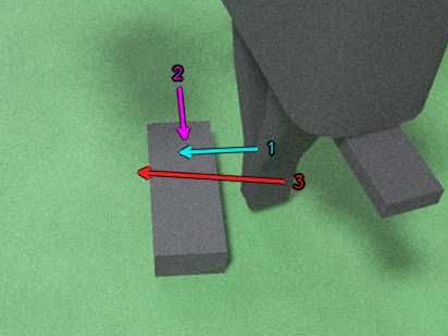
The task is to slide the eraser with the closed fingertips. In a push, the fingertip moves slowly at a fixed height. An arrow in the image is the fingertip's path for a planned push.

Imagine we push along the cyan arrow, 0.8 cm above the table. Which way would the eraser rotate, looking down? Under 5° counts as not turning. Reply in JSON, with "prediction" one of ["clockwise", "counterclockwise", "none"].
{"prediction": "counterclockwise"}
